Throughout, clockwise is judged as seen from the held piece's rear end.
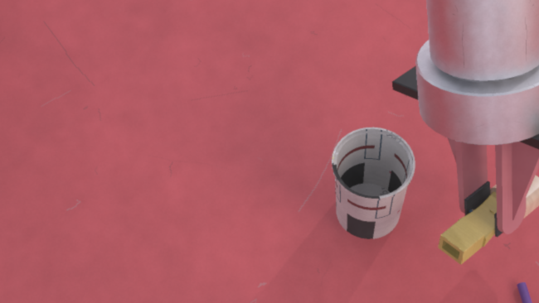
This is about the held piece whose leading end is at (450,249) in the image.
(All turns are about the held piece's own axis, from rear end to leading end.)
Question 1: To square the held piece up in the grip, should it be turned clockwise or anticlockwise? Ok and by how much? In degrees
13 deg clockwise
